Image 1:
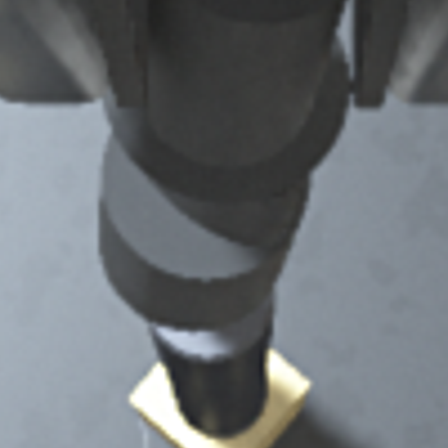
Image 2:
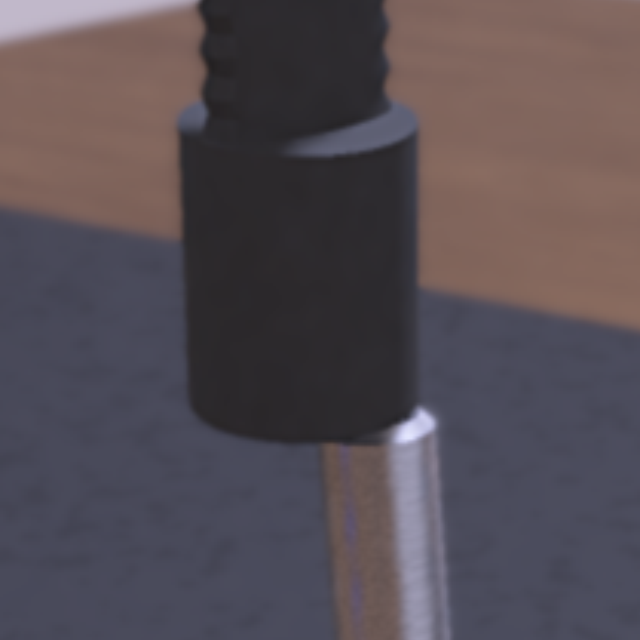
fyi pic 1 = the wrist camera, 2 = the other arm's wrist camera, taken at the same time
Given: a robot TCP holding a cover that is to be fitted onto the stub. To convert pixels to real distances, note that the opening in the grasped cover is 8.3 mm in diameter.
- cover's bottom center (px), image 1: (192, 239)
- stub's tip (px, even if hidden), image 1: (195, 185)
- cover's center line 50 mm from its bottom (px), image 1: (236, 32)
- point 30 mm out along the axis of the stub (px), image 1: (185, 101)
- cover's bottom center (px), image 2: (305, 401)
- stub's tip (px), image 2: (374, 414)
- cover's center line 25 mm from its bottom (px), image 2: (296, 27)
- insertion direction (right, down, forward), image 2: [0.01, 0.95, 0.31]
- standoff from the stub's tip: 1 mm
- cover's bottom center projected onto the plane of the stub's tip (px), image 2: (306, 414)
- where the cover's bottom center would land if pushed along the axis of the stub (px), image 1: (193, 241)
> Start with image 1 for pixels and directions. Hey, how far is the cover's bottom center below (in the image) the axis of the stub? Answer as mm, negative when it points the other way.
4
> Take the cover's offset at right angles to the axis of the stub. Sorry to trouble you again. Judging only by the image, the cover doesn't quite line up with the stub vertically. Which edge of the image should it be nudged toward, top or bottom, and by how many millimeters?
Top, 4 mm
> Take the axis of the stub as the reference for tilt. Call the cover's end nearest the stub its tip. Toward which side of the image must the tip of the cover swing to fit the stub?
Right
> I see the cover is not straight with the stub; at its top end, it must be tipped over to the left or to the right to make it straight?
It must be tipped to the left.
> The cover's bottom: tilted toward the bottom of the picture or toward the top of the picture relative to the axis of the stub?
down
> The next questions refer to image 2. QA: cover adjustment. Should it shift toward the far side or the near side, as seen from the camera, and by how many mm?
Near side, 1 mm
